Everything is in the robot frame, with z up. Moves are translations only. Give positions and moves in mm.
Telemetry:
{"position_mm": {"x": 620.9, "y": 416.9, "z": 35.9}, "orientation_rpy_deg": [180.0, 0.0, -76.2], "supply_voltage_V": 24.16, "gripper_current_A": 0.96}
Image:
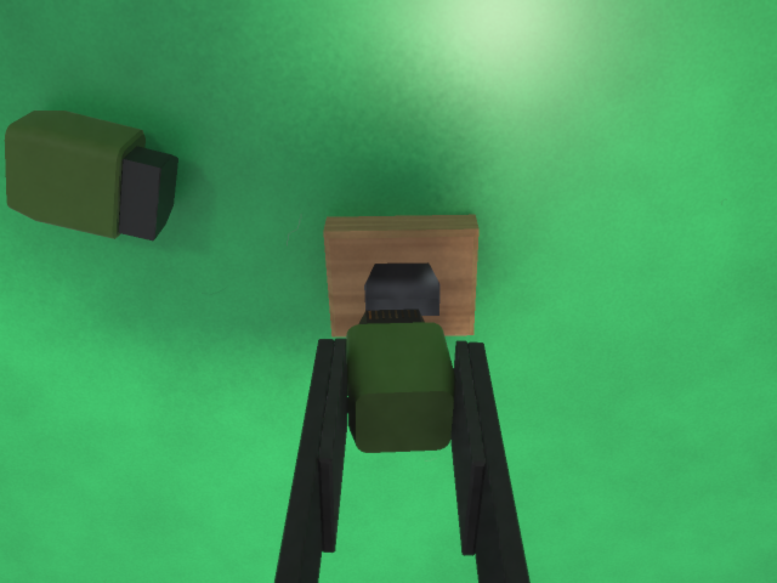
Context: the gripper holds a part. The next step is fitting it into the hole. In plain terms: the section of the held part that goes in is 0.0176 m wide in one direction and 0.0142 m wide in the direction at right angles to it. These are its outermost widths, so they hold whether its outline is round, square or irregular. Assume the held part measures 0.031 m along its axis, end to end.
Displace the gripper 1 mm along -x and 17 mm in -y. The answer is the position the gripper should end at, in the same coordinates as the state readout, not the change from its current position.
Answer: {"x": 619.9, "y": 399.9, "z": 35.9}
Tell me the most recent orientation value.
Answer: [180.0, 0.0, -76.2]
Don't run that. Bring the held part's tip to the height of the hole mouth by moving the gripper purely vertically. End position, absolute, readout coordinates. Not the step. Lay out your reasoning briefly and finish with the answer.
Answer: Now at {"x": 620.9, "y": 416.9, "z": 35.9}
Move by {"x": 0.0, "y": 0.0, "z": -7.2}
x: 620.9 + 0.0 = 620.9
y: 416.9 + 0.0 = 416.9
z: 35.9 - 7.2 = 28.7
Answer: {"x": 620.9, "y": 416.9, "z": 28.7}
